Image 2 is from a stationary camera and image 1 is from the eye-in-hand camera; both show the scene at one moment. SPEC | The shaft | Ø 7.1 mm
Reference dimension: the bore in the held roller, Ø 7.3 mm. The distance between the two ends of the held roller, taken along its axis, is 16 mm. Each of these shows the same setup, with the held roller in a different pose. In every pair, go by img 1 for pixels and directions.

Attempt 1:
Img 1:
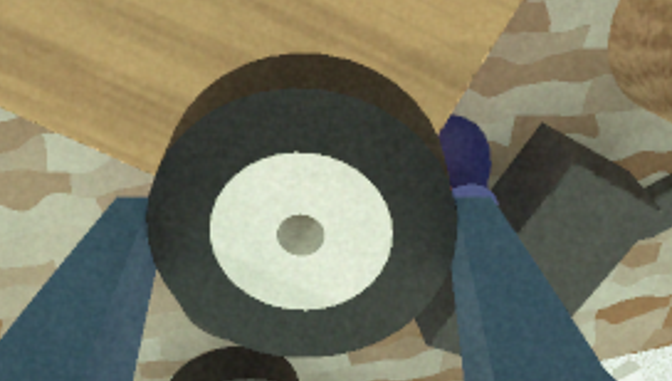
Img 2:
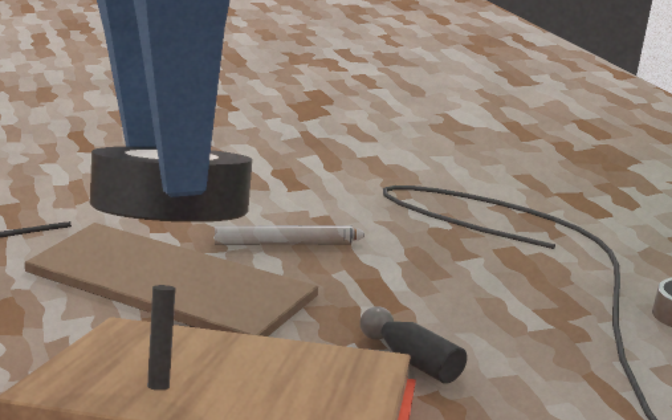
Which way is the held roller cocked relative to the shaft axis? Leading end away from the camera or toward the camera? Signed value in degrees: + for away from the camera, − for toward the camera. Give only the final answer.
0

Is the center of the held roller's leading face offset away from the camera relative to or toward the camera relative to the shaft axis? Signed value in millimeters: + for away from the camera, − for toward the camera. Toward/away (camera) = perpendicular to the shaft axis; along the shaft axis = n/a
0.0

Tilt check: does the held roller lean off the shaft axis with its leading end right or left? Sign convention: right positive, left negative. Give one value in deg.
0

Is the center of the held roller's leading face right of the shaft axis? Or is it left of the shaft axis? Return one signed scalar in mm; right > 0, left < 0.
0.0

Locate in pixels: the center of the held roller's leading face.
(305, 186)

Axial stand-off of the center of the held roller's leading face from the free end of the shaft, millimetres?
24.3 mm

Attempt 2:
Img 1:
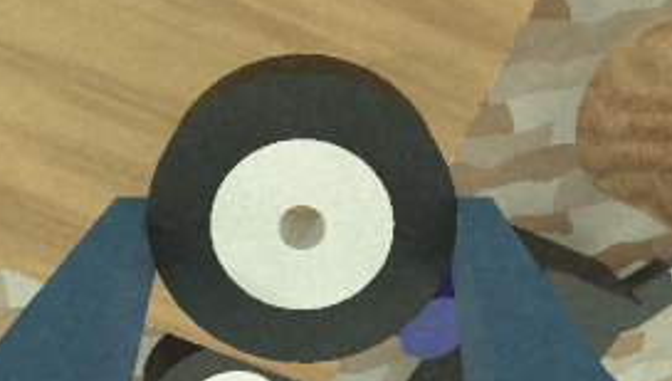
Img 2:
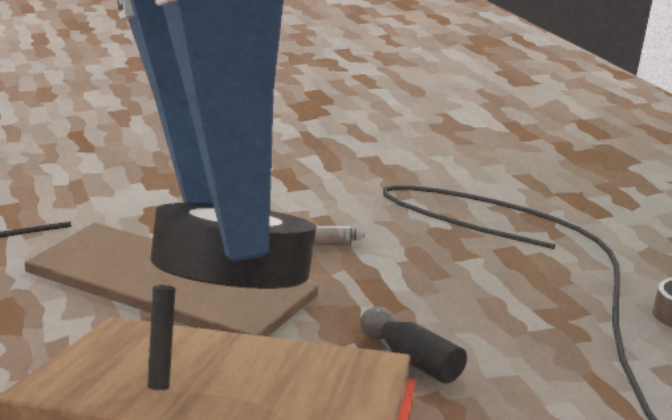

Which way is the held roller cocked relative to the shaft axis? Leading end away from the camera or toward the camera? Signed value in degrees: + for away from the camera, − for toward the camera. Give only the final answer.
3

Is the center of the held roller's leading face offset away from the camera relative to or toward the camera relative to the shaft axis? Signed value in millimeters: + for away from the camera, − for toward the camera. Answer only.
-18.7

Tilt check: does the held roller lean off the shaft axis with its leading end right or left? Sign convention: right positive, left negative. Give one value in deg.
0

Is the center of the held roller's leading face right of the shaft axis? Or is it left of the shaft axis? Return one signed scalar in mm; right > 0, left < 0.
6.1

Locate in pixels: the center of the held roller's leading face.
(302, 192)

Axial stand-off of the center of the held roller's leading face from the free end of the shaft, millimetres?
7.6 mm

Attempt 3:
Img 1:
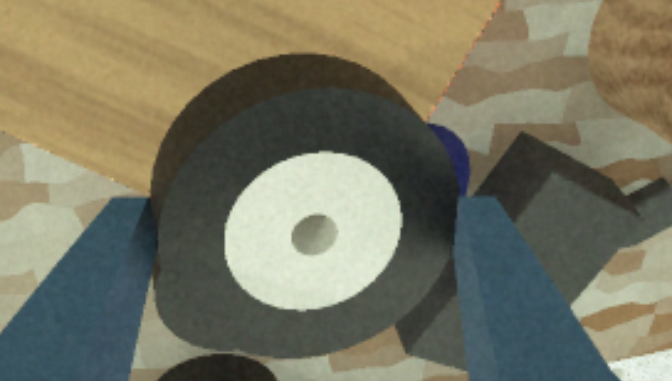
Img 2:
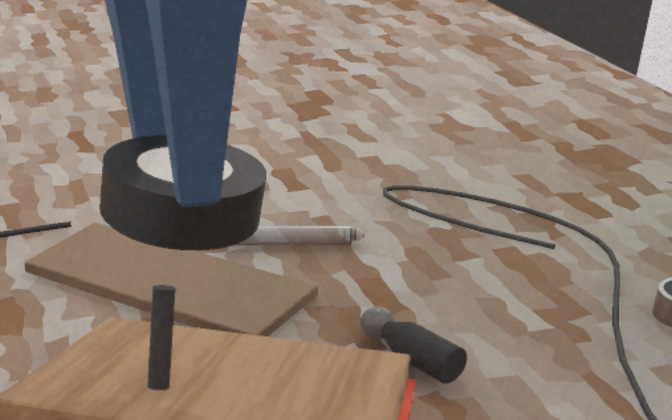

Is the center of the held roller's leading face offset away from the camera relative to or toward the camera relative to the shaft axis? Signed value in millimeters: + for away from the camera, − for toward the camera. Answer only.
-3.0

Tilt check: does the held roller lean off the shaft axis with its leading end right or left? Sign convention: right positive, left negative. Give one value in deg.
-15

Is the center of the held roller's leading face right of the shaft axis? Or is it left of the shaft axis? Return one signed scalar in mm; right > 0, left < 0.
3.8

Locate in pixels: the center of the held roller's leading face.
(291, 186)

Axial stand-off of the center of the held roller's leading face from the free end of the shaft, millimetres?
22.9 mm
